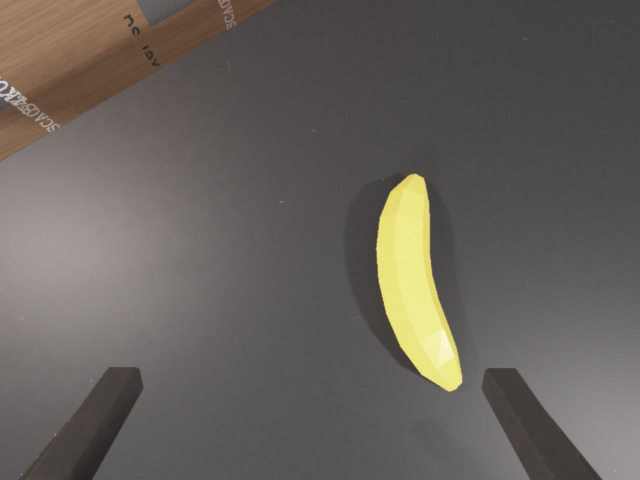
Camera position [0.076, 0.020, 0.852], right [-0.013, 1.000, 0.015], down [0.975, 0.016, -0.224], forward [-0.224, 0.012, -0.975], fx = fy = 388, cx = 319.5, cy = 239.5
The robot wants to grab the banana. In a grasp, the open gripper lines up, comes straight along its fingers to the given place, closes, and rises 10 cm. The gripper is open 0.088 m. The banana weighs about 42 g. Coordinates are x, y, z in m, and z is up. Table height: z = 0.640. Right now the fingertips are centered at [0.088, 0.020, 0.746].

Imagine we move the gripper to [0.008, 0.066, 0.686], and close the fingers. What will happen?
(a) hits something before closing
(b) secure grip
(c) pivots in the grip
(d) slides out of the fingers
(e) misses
e
